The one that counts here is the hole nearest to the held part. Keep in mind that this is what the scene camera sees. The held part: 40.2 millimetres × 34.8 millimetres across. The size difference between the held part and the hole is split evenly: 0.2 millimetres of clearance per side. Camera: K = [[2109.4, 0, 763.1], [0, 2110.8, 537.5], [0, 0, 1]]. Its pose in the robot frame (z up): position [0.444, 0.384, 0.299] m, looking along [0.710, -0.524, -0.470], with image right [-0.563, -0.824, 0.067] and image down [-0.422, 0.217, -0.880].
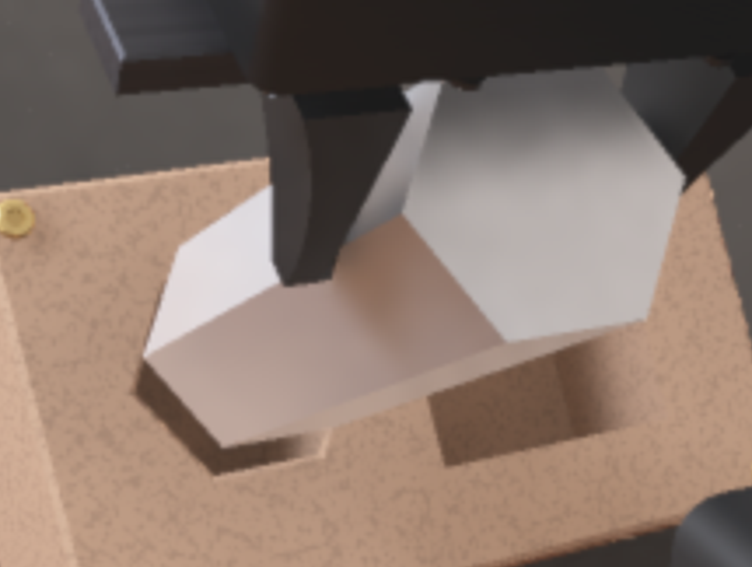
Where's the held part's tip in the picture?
(257, 339)

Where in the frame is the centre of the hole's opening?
(244, 371)

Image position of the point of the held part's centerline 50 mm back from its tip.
(360, 288)

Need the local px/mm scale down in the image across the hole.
5.3

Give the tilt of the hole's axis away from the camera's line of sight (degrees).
20.7°

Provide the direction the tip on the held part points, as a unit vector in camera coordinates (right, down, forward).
[-0.52, 0.08, 0.85]

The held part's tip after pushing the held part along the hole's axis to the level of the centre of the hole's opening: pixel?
(218, 366)

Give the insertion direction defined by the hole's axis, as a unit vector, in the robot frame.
[0.83, 0.00, -0.55]

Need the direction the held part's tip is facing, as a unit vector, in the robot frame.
[0.87, 0.00, -0.50]

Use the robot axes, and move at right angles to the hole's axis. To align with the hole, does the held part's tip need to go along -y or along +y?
-y

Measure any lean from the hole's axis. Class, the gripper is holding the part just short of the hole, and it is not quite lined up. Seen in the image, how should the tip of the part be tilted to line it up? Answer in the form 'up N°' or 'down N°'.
down 3.2°

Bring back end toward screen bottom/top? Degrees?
Toward screen top, 3.2°

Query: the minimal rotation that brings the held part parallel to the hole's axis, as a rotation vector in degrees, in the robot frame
[0, 3, 0]

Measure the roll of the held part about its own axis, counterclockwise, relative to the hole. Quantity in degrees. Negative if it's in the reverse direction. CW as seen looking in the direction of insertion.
-1.2
